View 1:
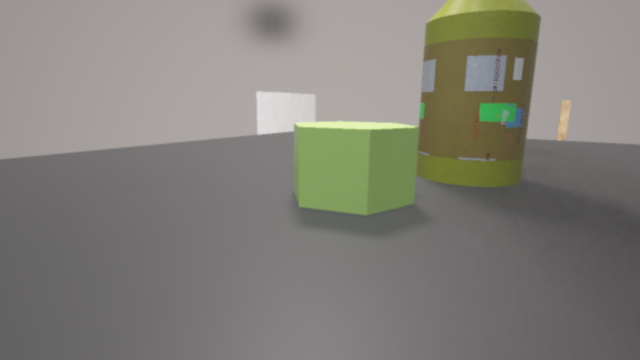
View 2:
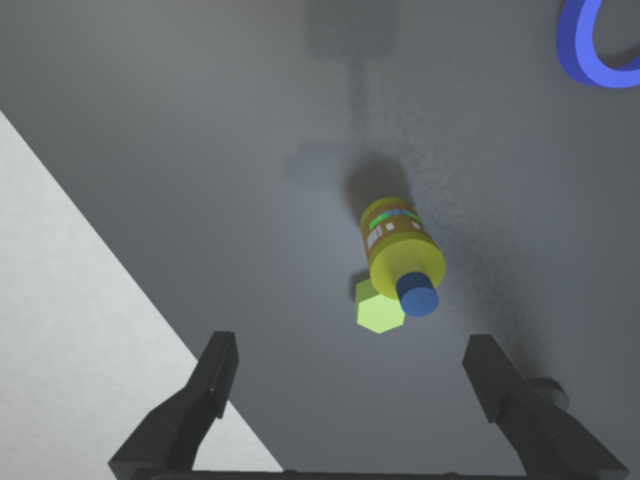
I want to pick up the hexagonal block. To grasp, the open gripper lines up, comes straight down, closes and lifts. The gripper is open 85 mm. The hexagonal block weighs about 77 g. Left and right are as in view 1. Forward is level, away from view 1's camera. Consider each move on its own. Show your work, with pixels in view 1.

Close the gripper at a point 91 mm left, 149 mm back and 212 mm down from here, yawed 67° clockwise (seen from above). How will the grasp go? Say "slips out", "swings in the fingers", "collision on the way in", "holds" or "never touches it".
Open fingertips: [303, 170] and [380, 147]
Their height above the table: 21 mm
Way in: clear.
The fingers overlap it by 14 mm from their tips.
Width at the pads: 53 mm
Once gripped, the pads press on it head-on.
Weight: about 77 g
Center of mass: [351, 161], 1 mm horizontally from the middle of where it's gripped
The pads can hold that.
Answer: holds

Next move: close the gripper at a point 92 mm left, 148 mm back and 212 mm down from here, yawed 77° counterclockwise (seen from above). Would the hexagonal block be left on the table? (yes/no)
Open fingertips: [259, 161] and [419, 152]
Their height above the table: 21 mm
Way in: clear.
The fingers overlap it by 14 mm from their tips.
Width at the pads: 57 mm
Once gripped, the pads press on it about 10° from head-on.
Weight: about 77 g
Center of mass: [351, 161], 4 mm horizontally from the middle of where it's gripped
The pads can hold that.
Answer: no
